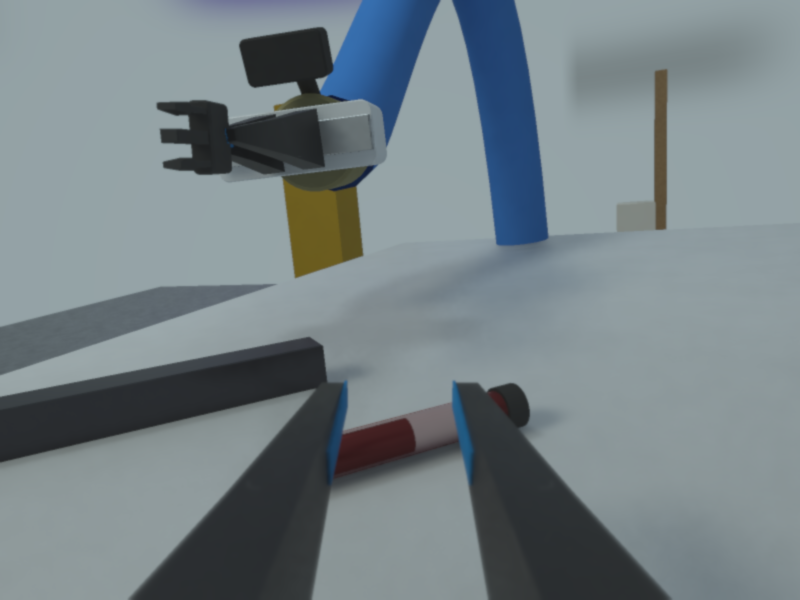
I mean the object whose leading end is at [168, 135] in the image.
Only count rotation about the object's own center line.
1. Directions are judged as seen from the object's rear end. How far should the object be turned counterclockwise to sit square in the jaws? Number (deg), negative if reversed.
-6
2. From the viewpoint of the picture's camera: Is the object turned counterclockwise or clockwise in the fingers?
clockwise
